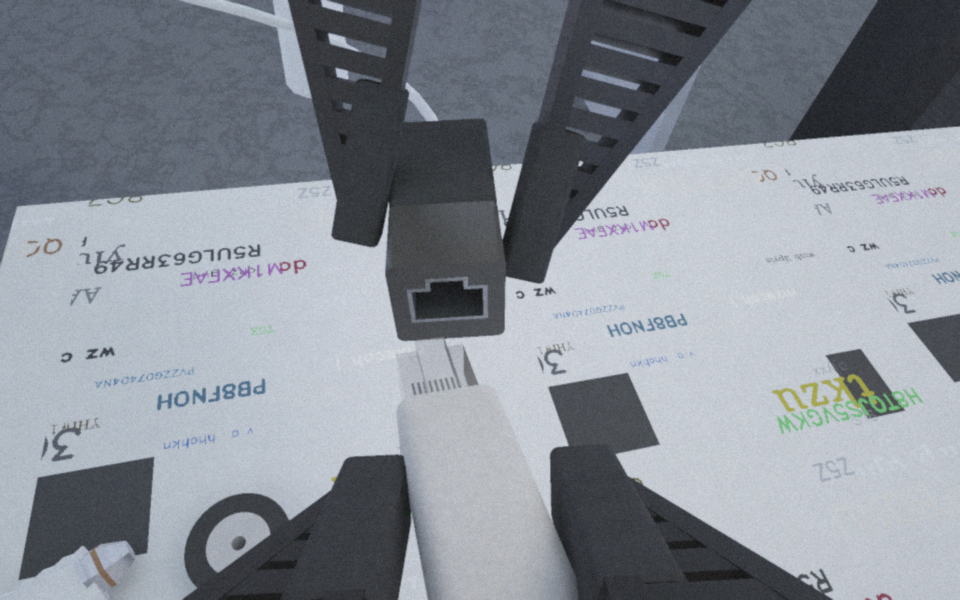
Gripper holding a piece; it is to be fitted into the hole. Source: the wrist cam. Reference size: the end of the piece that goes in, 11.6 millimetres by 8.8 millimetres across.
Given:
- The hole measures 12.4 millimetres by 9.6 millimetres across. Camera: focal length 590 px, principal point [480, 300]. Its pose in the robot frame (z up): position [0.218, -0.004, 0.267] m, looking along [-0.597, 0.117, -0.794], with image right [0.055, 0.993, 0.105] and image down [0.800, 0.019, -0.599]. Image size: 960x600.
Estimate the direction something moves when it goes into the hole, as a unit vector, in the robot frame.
[-1.00, 0.00, -0.09]
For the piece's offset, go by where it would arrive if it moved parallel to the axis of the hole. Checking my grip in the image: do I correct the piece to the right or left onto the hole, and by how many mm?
Right, 3 mm
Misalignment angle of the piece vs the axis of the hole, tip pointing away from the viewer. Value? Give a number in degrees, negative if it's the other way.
+17
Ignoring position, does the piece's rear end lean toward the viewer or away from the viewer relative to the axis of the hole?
Toward
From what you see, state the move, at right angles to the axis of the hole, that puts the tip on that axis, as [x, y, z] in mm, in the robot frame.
[-0.5, 3.0, 5.8]
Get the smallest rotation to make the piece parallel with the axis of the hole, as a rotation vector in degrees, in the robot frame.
[1, 17, -9]
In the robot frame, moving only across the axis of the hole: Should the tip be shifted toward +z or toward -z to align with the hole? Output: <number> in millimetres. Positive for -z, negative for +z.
-6
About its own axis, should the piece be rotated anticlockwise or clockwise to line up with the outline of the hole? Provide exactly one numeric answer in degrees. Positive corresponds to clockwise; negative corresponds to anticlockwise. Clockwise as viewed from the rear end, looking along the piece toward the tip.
-4
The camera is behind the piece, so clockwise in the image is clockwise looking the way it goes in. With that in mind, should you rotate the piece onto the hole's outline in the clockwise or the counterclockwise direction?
Rotate it in the counterclockwise direction.
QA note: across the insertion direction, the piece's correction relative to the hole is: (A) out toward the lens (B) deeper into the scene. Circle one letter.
A
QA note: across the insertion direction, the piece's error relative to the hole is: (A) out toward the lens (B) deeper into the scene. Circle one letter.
B
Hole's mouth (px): [448, 304]
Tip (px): [430, 363]
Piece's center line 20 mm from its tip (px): [454, 444]
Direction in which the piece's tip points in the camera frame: [-0.25, -0.50, 0.83]
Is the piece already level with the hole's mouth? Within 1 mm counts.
No
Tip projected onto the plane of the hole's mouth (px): [430, 324]
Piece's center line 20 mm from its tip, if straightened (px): [431, 471]
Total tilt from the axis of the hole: 19°
